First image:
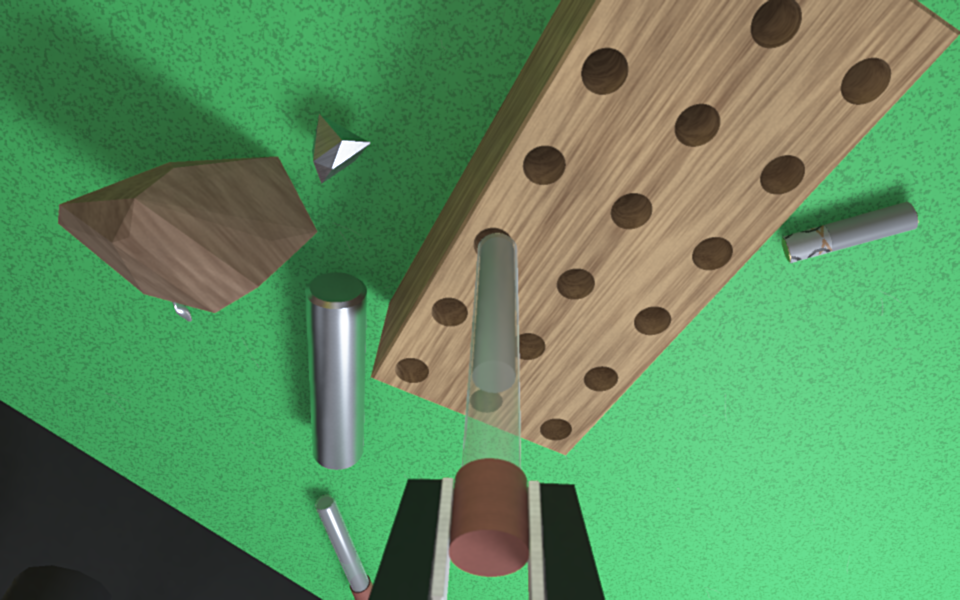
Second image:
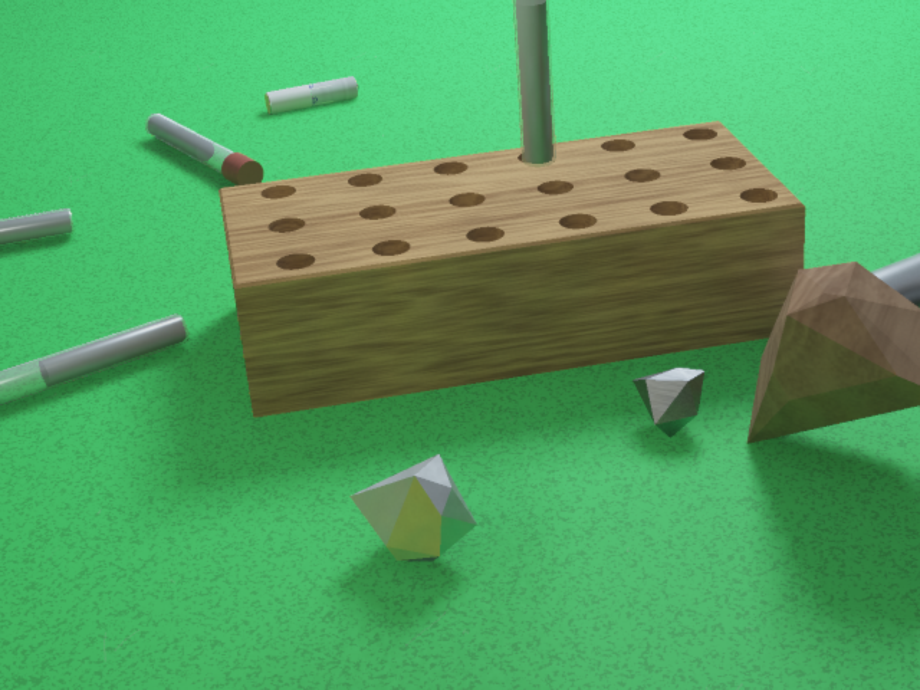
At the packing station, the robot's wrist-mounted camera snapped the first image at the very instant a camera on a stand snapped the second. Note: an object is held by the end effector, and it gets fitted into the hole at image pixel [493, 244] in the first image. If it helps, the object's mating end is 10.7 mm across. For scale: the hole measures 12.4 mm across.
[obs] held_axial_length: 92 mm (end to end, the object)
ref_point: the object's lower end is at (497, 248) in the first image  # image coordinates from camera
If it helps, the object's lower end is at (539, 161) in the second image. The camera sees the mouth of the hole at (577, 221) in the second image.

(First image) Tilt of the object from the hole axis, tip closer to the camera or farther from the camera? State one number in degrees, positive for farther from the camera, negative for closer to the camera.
0

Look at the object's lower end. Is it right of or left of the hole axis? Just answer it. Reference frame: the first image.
right

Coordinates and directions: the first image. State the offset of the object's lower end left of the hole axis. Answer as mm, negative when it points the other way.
-1

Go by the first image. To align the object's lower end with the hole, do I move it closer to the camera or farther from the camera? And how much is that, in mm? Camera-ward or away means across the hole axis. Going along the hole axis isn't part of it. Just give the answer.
farther, 14 mm

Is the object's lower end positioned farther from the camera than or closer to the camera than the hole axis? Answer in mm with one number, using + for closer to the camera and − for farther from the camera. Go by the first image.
14
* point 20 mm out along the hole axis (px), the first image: (491, 281)
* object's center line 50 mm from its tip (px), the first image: (493, 374)
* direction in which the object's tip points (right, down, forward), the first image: [0.04, -0.59, 0.81]
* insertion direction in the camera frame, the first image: [0.04, -0.59, 0.81]
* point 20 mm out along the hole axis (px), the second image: (575, 163)
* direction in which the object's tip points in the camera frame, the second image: [0.07, 0.89, 0.46]
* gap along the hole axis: 24 mm
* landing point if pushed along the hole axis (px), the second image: (542, 232)
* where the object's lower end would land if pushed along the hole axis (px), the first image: (498, 205)

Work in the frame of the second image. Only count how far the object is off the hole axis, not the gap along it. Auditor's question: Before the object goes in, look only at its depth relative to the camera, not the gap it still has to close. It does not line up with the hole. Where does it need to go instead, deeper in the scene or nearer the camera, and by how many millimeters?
Deeper in the scene, 8 mm

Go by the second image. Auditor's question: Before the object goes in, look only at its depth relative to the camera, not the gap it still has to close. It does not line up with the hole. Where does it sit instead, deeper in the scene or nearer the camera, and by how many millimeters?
Nearer the camera, 8 mm
